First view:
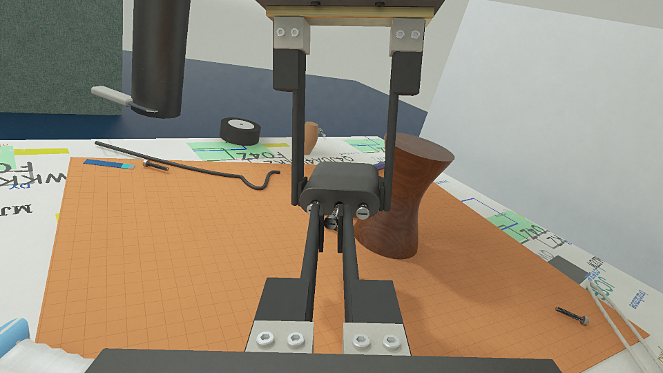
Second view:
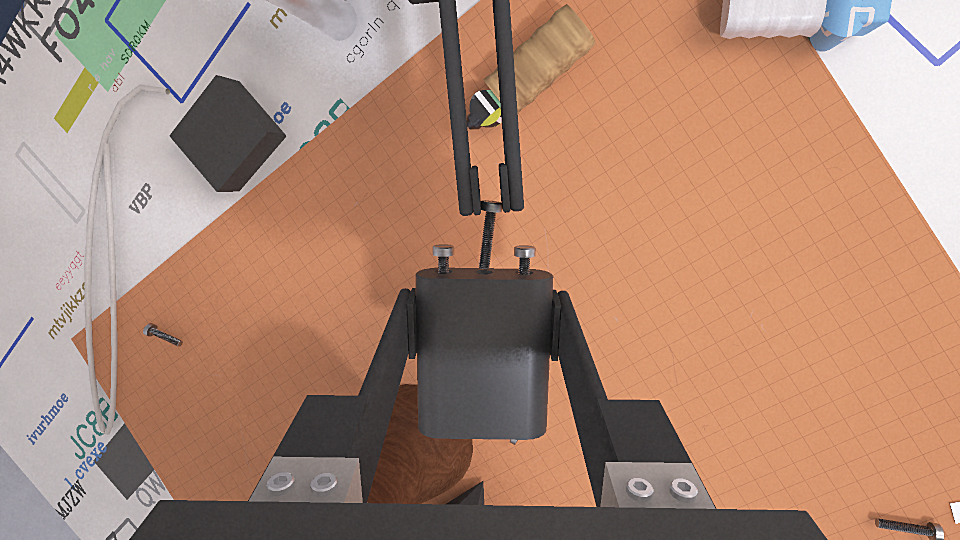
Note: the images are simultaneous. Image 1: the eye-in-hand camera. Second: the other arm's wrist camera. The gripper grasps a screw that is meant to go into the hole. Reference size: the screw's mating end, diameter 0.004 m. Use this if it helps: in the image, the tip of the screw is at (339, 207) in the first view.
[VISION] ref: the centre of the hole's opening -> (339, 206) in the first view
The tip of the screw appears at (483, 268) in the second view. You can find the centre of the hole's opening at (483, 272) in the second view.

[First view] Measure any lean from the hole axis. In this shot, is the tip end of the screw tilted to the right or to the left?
It's tilted to the right.

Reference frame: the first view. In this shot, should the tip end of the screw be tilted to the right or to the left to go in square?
It should be tilted to the left.

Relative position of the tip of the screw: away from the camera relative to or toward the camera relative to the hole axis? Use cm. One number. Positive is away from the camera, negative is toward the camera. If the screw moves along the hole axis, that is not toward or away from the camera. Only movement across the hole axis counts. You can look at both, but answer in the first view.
0.02
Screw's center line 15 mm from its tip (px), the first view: (333, 217)
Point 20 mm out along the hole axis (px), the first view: (335, 220)
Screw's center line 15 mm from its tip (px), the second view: (489, 226)
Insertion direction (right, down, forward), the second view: [-0.01, 0.97, 0.23]
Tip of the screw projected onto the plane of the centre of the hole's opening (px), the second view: (483, 272)
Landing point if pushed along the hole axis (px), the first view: (339, 206)
